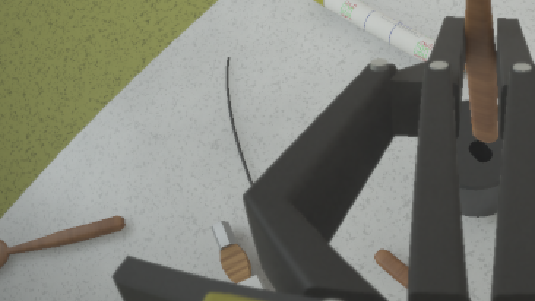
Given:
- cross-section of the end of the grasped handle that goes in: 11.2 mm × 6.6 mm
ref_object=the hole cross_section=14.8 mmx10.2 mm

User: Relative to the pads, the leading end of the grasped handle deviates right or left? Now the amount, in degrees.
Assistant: 2° right
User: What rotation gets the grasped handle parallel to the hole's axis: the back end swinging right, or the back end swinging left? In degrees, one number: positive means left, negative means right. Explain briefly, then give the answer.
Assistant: Leading end at [485, 138]
50 mm back along its center line: [481, 74]
If it were straight, that would be at [484, 76]
The difference has a component of 3.0 px left
At about 2.79 px/mm, that's 3.0 / 2.79 = 1.1 mm
Its back end leans asin(1.1 / 50) = 1° that way, so its leading end points right
Answer: -1
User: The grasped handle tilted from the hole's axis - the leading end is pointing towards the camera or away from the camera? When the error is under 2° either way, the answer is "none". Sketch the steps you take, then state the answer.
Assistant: Leading end at [485, 138]
50 mm back along its center line: [481, 74]
If it were straight, that would be at [484, 76]
The difference has a component of 2.7 px away from the camera
At about 2.32 px/mm, that's 2.7 / 2.32 = 1.2 mm
Its back end leans asin(1.2 / 50) = 1° that way, so its leading end points towards the camera
Answer: none
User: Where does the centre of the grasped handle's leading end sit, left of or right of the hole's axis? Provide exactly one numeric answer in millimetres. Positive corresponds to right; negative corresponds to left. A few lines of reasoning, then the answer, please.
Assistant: Leading end at [485, 138], hole at [480, 151]
Gap along the axis ≈ 62.3 mm
Pushed straight in, it lands at [486, 188]
Its miss has a component of 5.0 px right
Scale that way ≈ 1.85 px/mm
Offset = 5.0 / 1.85 = 2.7 mm
Answer: +2.7
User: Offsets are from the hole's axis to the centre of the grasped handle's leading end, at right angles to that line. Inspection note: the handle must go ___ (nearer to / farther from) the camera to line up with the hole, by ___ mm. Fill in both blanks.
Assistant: Farther from, 22.3 mm
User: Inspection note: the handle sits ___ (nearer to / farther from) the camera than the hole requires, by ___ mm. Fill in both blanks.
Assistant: Nearer to, 22.3 mm
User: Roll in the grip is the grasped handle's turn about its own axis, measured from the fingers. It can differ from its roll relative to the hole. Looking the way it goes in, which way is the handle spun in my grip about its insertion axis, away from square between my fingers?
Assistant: Clockwise
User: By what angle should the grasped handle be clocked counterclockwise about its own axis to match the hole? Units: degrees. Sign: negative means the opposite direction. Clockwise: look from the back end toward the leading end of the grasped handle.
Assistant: -30
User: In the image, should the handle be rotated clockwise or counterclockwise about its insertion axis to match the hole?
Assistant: clockwise
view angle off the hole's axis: 25°
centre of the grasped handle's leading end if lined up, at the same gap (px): [478, 94]
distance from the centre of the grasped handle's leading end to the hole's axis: 22.5 mm
